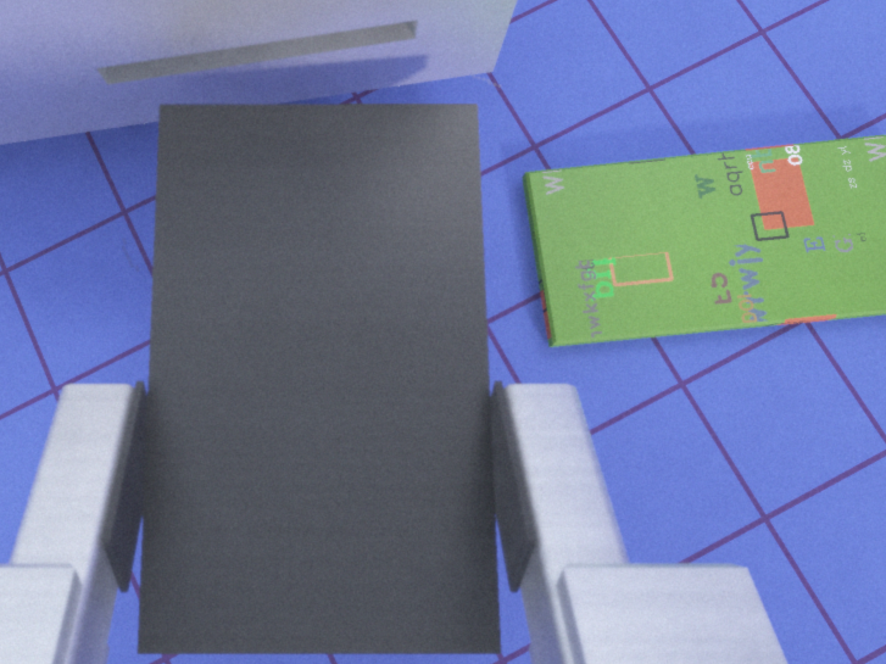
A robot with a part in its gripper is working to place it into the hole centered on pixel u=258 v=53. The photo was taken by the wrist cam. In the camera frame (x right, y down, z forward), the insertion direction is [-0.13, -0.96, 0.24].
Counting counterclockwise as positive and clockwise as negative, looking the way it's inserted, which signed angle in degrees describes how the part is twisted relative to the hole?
-3.1°
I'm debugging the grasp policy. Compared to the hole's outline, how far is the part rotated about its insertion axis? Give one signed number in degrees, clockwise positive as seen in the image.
3.1°
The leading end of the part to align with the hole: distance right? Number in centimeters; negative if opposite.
-0.86
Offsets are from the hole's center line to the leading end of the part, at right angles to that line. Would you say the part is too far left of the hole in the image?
No
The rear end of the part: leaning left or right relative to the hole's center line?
left
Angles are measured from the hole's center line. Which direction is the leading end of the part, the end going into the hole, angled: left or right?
right
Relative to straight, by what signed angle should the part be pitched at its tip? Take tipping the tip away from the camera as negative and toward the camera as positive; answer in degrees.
-2.3°
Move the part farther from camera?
No
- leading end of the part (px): [318, 109]
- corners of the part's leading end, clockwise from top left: [159, 103], [477, 103], [471, 115], [165, 115]
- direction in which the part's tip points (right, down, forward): [0.00, -0.98, 0.20]
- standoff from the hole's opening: 0.98 cm
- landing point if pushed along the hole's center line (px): [311, 56]
